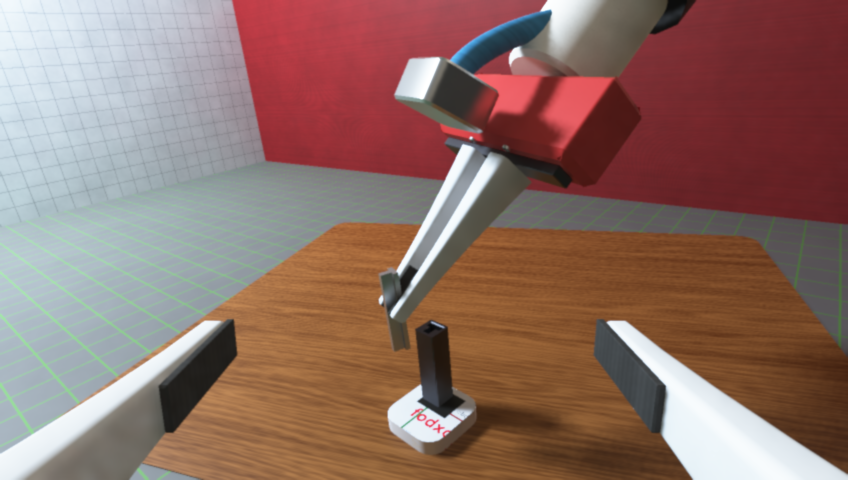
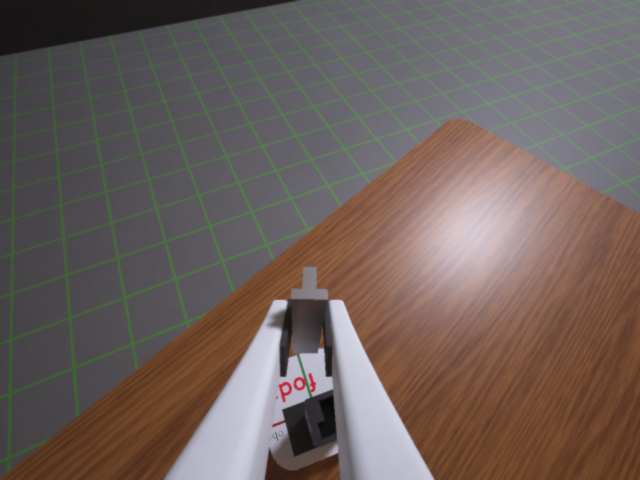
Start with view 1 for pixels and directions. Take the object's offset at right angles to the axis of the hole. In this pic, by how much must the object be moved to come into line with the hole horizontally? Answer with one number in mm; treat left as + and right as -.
-20.3 mm
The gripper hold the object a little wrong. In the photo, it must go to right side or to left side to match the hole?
Right side
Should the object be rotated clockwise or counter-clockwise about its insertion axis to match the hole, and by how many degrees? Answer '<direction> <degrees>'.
counter-clockwise 19
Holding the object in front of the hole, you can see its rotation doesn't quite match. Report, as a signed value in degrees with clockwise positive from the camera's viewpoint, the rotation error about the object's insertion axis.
+19 degrees
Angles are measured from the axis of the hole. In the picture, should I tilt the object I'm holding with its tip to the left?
Yes
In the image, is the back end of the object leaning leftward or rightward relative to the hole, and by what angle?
Leftward, 3°
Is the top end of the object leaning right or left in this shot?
Left.
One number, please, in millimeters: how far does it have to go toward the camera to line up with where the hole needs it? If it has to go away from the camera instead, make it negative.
-18.3 mm
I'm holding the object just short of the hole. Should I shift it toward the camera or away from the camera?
I should shift it away from the camera.
